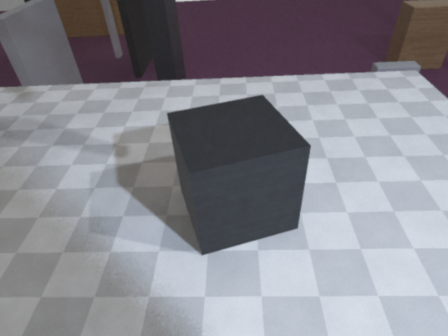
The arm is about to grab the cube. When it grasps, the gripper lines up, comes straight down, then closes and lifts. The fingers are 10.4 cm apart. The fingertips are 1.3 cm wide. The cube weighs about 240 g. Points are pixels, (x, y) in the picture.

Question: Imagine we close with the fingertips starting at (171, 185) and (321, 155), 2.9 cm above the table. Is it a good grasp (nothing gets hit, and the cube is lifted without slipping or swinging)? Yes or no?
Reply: Yes
